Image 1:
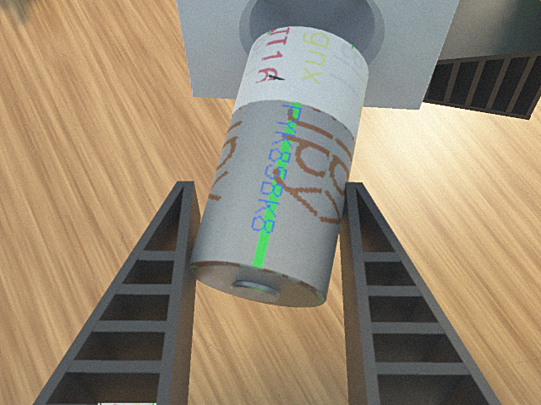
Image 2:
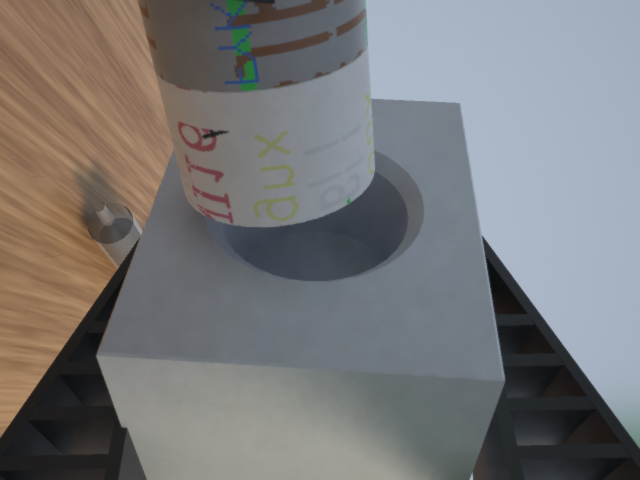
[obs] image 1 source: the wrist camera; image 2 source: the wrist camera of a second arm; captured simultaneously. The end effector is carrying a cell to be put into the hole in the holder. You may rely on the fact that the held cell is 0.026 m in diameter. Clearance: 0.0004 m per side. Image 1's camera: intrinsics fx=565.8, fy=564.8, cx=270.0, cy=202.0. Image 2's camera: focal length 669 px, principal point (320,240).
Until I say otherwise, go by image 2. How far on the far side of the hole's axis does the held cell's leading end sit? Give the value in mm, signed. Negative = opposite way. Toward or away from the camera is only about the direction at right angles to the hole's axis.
1
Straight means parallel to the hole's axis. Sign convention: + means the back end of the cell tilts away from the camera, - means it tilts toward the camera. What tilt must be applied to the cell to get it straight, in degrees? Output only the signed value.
-9
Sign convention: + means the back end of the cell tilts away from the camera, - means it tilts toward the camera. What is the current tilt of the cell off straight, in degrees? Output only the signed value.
+9
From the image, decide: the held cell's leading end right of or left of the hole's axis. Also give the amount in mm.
Left, 5 mm
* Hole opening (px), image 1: (311,35)
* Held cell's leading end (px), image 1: (308,66)
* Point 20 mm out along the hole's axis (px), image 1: (307,109)
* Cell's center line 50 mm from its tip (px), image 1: (255,287)
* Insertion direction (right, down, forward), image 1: [0.07, -0.87, 0.49]
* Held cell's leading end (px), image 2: (280,176)
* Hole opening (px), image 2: (314,201)
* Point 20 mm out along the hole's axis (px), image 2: (316,75)
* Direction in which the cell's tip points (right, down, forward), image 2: [0.10, 0.82, 0.57]
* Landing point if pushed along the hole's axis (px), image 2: (280,199)
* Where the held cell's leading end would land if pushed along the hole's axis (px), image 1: (309,52)
